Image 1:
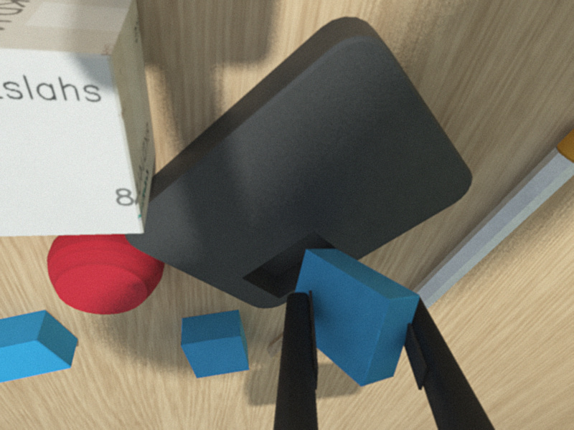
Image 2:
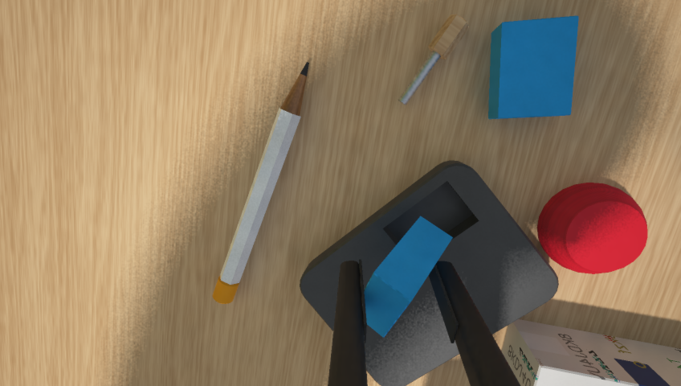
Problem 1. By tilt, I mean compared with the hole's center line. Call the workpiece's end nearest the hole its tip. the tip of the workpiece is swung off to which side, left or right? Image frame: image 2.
right

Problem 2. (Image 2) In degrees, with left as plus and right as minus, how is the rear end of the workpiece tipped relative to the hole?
+33.1°

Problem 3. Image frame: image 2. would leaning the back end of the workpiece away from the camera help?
no

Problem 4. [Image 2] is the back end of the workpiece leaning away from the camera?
yes

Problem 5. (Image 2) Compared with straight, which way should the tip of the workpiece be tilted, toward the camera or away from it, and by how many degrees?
Away from the camera, 9.8°

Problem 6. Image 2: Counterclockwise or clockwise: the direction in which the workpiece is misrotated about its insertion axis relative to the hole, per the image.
counterclockwise

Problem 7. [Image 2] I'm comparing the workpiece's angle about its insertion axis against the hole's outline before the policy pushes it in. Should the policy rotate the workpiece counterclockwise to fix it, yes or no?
No.

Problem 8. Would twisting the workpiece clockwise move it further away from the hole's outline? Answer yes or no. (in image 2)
No

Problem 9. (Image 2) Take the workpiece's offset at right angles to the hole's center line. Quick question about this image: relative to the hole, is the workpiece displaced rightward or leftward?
It's displaced leftward.

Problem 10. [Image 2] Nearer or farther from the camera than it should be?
farther

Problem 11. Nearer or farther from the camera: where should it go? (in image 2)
nearer

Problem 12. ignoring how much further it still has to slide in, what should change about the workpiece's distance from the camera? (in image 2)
make it closer

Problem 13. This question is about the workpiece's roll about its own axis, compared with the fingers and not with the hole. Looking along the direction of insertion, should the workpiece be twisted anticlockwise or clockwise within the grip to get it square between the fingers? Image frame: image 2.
anticlockwise

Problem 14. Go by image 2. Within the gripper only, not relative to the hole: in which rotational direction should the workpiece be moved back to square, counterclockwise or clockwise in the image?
Counterclockwise
